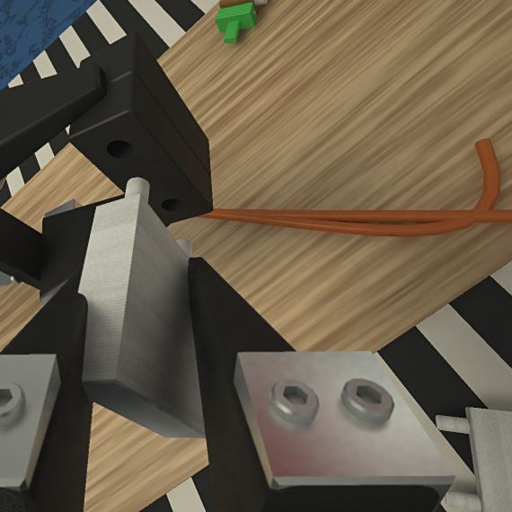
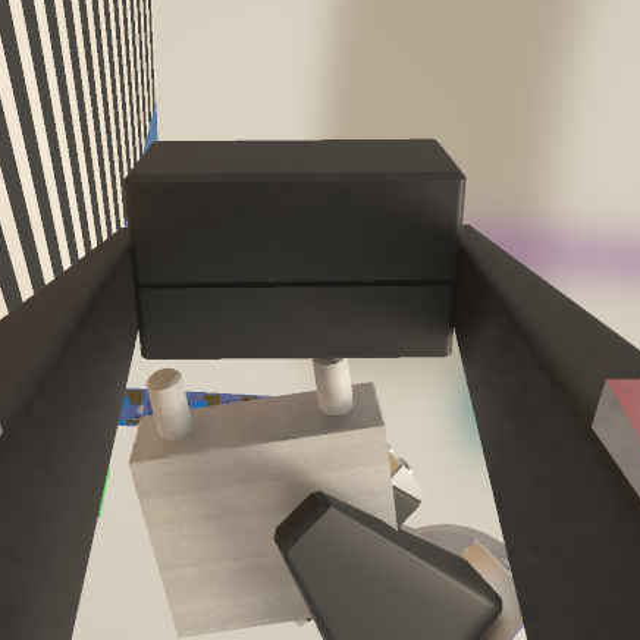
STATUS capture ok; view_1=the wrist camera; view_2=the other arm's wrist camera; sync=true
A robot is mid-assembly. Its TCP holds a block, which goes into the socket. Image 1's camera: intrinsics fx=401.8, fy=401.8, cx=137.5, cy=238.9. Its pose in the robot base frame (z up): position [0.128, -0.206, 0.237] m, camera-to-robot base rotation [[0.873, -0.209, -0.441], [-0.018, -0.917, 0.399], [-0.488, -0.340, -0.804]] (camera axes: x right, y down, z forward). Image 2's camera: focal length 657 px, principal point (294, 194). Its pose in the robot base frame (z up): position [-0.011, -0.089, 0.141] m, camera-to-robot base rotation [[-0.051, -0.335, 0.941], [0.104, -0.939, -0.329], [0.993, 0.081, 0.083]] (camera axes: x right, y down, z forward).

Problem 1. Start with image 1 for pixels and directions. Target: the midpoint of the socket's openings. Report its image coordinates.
(148, 179)
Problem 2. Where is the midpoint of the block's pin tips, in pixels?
(162, 216)
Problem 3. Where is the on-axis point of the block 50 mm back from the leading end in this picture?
(146, 396)
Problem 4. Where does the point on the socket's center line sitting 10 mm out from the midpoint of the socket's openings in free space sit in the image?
(147, 209)
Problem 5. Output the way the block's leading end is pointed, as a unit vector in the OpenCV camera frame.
[0.10, -0.81, 0.58]
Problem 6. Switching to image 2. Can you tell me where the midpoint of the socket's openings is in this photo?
(296, 326)
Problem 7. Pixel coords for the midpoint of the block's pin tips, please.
(245, 364)
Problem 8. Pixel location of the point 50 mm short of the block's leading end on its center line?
(288, 579)
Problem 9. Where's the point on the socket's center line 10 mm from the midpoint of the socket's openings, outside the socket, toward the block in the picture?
(296, 377)
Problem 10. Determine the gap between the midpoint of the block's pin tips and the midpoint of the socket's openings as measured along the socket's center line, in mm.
7.0 mm
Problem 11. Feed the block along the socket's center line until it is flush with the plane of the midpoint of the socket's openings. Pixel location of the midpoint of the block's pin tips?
(244, 328)
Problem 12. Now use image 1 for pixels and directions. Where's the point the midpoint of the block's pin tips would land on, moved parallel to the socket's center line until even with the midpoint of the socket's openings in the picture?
(162, 195)
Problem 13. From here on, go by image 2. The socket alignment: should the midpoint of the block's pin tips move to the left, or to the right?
Right
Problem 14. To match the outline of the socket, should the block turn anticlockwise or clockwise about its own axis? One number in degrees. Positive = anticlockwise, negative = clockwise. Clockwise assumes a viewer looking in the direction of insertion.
3
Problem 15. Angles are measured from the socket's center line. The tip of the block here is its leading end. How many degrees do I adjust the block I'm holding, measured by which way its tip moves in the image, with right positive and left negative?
8°
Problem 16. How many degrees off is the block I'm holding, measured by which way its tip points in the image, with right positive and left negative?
-8°
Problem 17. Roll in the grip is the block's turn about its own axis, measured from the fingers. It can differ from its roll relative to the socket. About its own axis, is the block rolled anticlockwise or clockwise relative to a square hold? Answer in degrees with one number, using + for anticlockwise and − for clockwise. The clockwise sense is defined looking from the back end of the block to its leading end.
28
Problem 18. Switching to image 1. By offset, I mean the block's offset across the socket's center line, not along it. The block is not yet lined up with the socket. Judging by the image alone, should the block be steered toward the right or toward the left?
Toward the left
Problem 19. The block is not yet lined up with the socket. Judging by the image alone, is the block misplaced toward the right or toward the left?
Toward the right
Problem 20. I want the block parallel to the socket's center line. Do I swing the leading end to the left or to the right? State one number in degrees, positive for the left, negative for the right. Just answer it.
4
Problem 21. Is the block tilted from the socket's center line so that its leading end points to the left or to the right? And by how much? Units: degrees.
Right, 4 degrees
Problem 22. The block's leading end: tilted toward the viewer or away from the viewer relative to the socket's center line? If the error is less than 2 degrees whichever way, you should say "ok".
Away
